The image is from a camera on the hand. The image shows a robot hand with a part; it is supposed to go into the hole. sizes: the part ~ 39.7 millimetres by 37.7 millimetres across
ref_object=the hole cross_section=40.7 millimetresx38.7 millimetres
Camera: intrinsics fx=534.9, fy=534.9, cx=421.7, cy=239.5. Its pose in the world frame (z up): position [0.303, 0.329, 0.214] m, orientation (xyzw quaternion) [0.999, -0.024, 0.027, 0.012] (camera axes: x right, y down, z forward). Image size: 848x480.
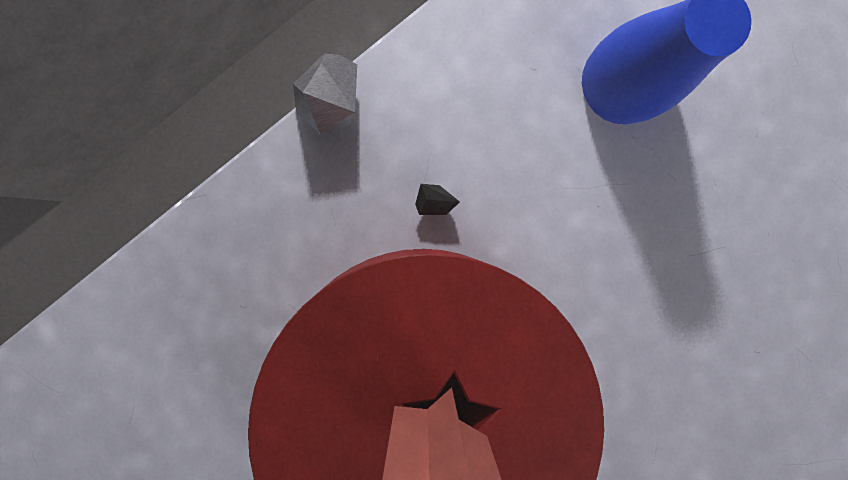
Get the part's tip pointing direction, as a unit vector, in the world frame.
[0.05, -0.03, -1.00]
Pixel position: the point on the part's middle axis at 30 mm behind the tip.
(438, 465)
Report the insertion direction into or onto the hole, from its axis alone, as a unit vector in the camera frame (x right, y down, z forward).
[-0.05, -0.02, 1.00]
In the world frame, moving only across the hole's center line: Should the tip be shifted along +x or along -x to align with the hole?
+x
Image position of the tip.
(435, 434)
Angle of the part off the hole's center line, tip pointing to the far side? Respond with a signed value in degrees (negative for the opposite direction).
2
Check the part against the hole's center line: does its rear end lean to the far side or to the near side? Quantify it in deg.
Near side, 2°
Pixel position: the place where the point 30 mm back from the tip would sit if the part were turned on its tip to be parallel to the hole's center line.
(442, 467)
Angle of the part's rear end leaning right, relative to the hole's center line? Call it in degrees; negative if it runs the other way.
-3
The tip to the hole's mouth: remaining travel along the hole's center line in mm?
8.1 mm
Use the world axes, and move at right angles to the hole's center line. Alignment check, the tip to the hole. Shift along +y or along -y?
+y
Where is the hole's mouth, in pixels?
(450, 423)
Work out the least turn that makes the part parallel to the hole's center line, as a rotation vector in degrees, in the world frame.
[1, 3, 0]
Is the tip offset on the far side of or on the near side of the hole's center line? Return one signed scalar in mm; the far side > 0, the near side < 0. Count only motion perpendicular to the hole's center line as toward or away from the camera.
0.1
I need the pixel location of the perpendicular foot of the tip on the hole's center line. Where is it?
(452, 430)
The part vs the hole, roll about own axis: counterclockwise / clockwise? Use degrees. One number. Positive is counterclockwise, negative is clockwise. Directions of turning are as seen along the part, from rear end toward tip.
-14
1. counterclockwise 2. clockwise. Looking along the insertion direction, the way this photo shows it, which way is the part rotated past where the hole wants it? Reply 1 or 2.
2
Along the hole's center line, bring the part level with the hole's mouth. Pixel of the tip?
(434, 427)
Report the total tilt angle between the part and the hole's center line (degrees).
3°
